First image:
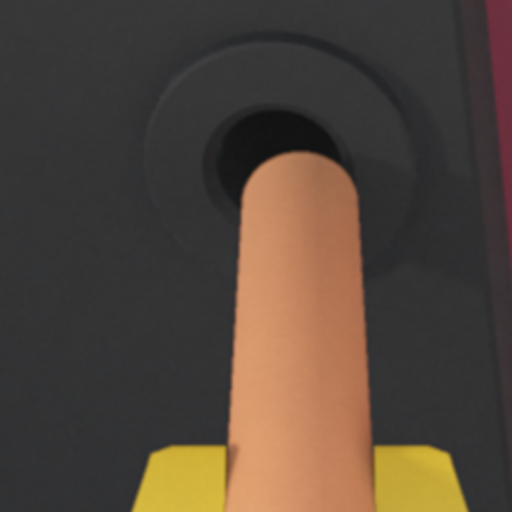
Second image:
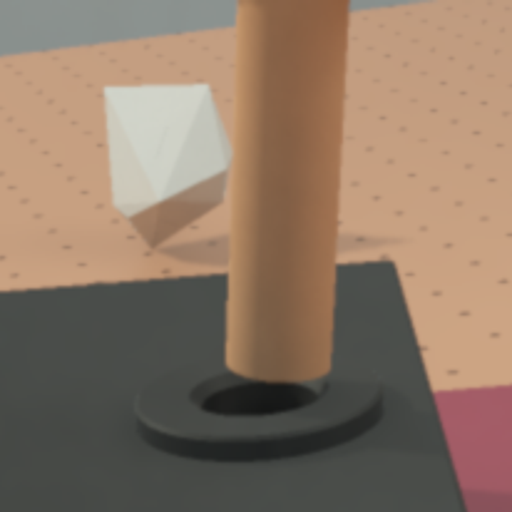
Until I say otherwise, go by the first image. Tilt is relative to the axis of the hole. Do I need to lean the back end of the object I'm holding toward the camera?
No.
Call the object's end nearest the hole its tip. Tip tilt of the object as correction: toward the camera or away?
As correction, the tip should be tilted 2° toward the camera.
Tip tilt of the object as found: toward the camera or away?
As found, the tip is tilted 2° away from the camera.
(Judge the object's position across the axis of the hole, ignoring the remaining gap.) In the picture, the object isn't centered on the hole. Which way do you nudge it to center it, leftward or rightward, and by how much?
Leftward, 2.8 mm
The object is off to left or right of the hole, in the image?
Right
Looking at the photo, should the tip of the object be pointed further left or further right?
It should be pointed further right.
